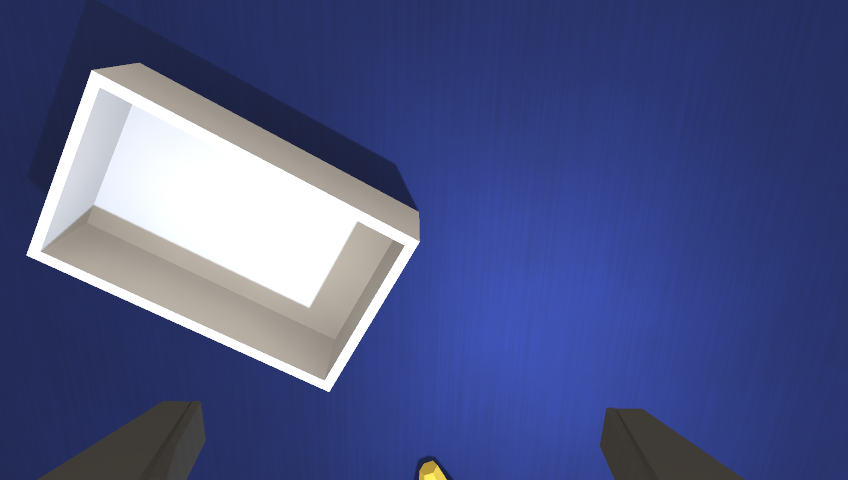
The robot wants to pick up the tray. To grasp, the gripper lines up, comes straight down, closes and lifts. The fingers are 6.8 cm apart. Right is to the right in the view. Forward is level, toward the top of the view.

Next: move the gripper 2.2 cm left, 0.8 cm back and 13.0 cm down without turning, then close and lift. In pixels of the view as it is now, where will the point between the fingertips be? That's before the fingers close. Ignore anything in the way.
[354, 220]

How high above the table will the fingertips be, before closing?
2.1 cm

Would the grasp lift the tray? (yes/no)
yes
